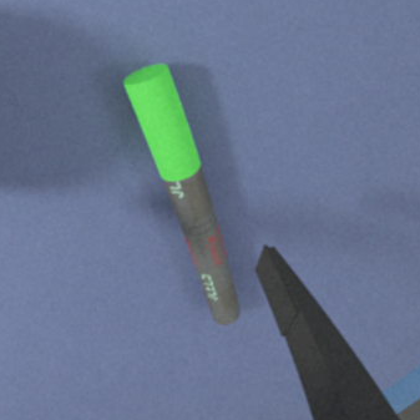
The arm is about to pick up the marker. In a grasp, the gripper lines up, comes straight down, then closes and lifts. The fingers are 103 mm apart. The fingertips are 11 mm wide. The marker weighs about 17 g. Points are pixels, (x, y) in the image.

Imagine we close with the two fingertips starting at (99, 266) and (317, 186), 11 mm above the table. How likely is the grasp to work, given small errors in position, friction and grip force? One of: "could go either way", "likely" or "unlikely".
could go either way
